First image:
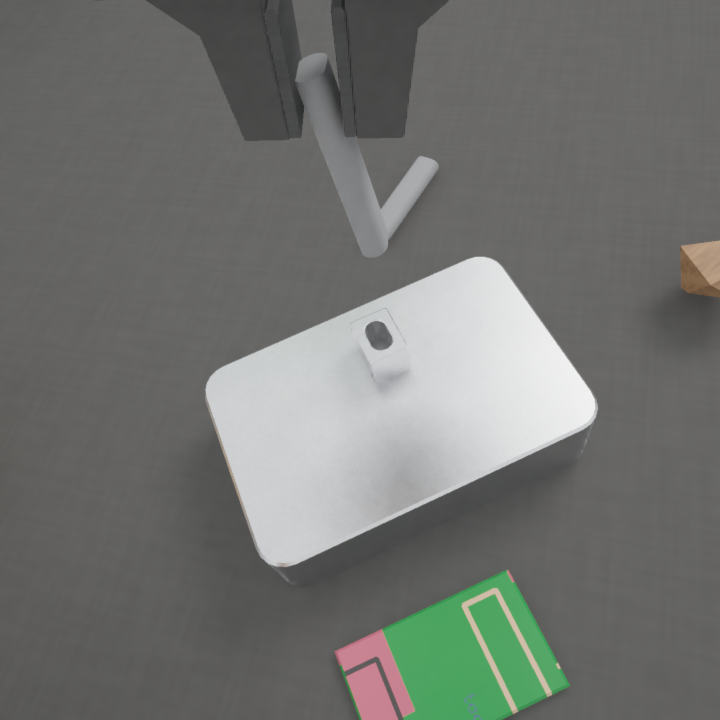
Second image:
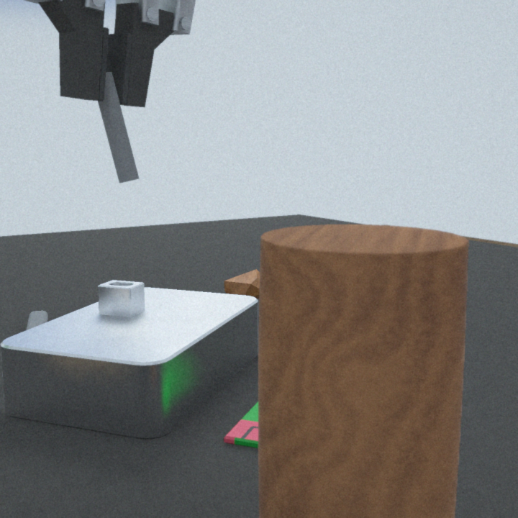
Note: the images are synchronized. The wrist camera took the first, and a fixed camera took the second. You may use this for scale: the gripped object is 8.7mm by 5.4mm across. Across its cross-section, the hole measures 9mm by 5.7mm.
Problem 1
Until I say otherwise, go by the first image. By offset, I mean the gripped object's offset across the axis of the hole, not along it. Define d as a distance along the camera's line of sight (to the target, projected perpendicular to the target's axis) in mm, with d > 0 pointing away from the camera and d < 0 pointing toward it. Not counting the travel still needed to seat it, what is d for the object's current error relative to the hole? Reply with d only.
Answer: -2.5
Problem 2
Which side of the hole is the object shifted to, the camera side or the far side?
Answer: The camera side, 2.5 mm.
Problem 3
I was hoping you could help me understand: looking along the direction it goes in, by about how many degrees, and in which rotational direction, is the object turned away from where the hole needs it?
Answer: 25° clockwise
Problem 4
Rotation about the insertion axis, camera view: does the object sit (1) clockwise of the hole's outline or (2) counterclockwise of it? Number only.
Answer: 1
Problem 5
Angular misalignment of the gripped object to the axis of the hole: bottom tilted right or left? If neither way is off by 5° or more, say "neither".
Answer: right
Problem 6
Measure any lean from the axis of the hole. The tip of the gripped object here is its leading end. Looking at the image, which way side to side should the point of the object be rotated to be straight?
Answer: Left
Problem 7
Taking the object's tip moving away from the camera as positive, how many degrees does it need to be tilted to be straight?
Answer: 11°
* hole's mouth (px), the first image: (378, 334)
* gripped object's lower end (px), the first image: (375, 242)
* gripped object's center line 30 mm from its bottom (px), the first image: (326, 110)
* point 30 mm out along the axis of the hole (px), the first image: (361, 259)
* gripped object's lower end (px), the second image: (129, 180)
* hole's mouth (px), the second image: (121, 283)
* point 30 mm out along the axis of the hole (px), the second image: (118, 202)
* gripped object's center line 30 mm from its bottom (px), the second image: (107, 97)
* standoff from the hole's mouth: 3.74 cm
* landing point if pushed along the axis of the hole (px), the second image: (132, 283)
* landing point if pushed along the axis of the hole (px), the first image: (393, 339)
